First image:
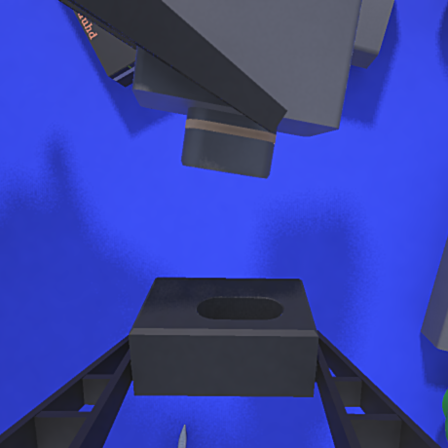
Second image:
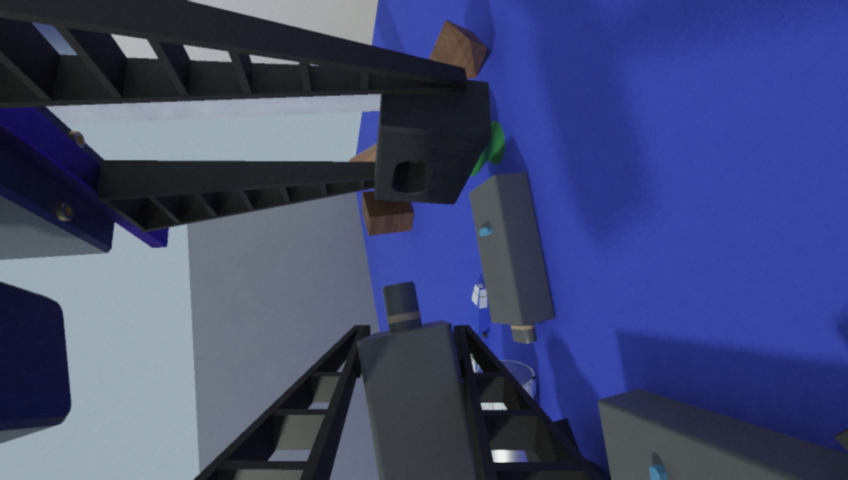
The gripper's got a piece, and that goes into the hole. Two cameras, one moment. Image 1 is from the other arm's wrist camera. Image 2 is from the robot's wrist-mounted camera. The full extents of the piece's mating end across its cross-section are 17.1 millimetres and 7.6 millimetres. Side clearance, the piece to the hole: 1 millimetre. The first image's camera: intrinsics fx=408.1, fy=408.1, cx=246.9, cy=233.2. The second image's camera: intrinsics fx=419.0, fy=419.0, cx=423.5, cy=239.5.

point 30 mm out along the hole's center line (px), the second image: [409, 286]
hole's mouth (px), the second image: [411, 178]
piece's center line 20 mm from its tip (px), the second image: [414, 370]
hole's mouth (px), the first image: [239, 307]
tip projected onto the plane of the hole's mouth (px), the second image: [401, 172]

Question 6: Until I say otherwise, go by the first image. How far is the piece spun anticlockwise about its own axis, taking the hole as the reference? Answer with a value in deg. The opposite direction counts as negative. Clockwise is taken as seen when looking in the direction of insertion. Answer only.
9

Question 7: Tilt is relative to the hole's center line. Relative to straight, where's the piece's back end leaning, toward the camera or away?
It's leaning away from the camera.

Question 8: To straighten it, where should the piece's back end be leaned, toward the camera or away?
It should be leaned toward the camera.
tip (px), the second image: [399, 285]

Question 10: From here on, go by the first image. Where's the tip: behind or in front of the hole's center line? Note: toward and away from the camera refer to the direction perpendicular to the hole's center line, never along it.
in front

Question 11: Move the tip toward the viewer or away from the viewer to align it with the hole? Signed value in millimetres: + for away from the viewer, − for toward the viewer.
2.8

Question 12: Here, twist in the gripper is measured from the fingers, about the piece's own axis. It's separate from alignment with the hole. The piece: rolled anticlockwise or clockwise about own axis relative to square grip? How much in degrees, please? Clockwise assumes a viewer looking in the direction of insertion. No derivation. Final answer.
1° clockwise
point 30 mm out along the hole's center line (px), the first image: [241, 173]

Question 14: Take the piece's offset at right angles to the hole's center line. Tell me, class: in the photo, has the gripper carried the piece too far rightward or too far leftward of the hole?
It has carried it too far leftward.

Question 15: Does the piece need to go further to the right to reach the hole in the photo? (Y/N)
Y
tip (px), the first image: [225, 172]
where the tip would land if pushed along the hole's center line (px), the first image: [225, 314]

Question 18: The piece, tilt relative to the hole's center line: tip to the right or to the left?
left

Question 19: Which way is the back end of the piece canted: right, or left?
It's canted right.
